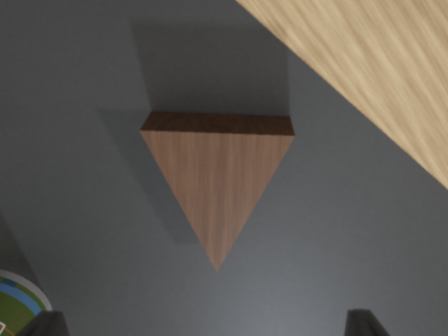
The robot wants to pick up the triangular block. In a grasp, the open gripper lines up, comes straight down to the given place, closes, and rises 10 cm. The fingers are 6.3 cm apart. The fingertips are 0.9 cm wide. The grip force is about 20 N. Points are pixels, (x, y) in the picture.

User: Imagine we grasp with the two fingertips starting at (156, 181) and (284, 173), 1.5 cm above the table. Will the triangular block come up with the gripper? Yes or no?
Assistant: Yes
